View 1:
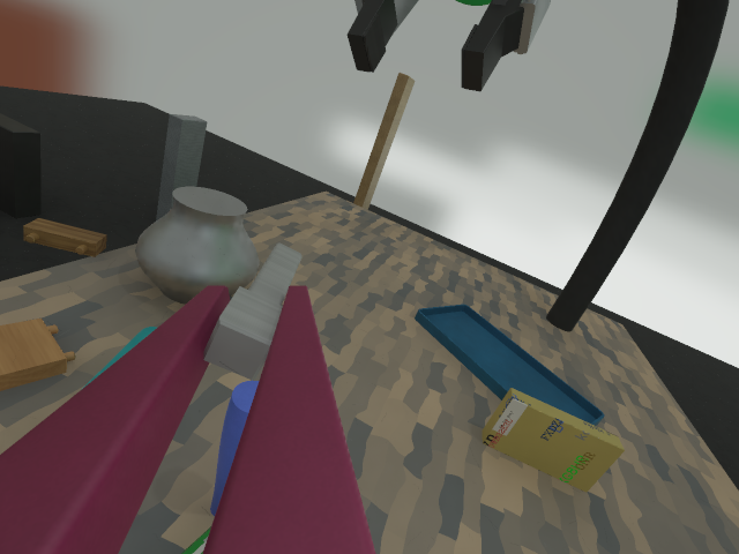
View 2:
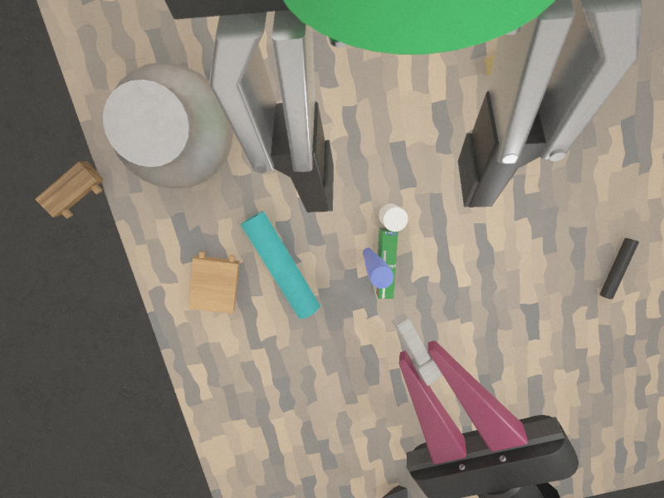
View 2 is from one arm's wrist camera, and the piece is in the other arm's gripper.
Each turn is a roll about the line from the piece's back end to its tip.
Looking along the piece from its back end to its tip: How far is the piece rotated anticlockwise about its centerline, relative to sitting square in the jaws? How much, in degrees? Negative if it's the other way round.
-28
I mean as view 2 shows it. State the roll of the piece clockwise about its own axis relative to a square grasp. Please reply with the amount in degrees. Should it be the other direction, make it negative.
-28
